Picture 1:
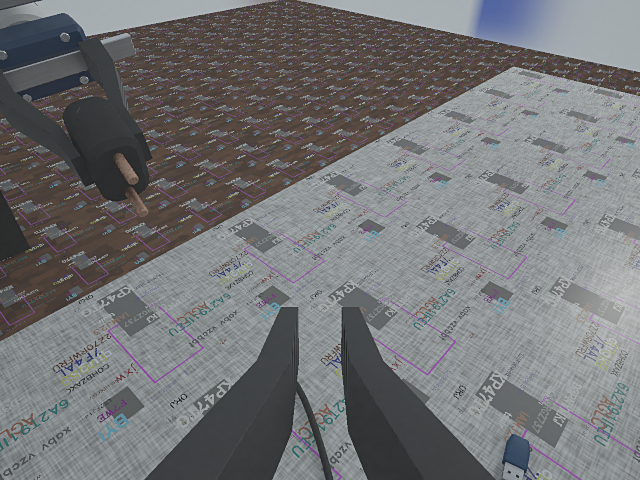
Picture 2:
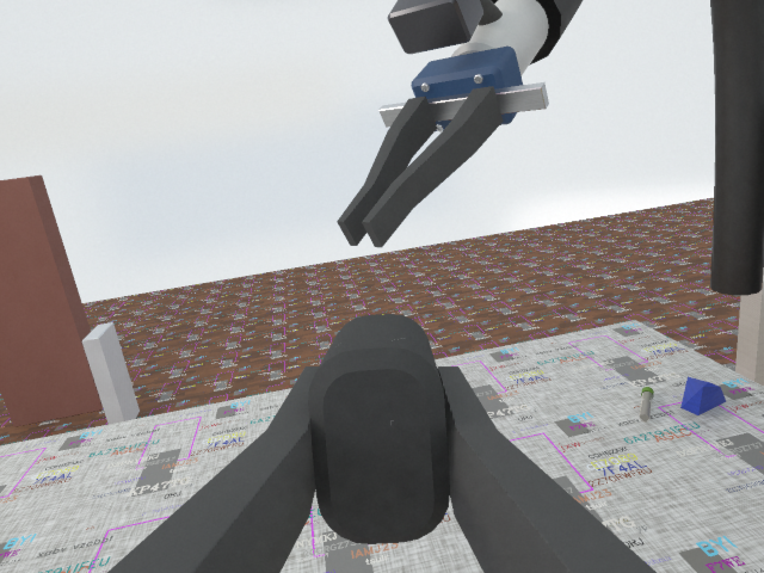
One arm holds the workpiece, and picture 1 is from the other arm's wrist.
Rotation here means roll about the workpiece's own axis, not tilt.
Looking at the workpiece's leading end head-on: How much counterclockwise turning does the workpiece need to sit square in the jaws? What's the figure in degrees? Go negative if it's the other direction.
4
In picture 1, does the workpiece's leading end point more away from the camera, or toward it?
Toward
